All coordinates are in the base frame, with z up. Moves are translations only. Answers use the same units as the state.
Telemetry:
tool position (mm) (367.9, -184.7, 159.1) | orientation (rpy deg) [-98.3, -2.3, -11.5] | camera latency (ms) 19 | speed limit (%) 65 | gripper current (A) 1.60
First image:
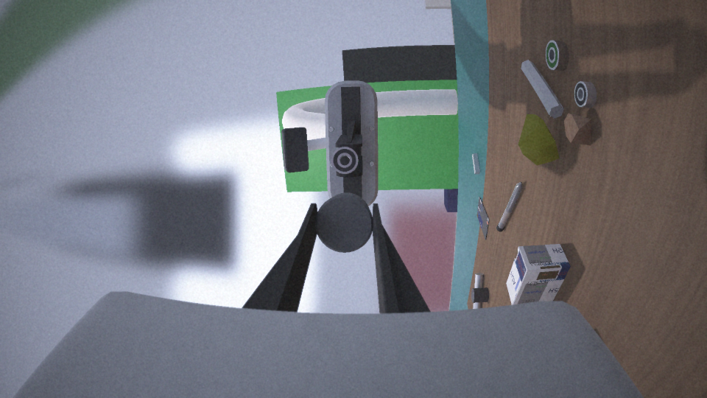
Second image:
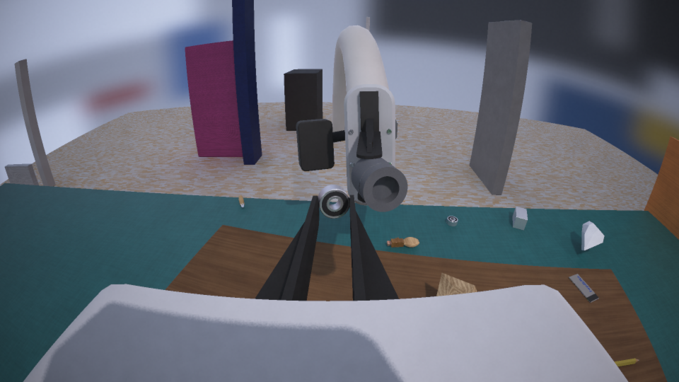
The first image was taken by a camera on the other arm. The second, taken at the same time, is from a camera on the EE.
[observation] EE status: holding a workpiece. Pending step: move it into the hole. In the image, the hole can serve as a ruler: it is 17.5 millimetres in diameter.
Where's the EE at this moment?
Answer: (367.9, -184.7, 159.1)
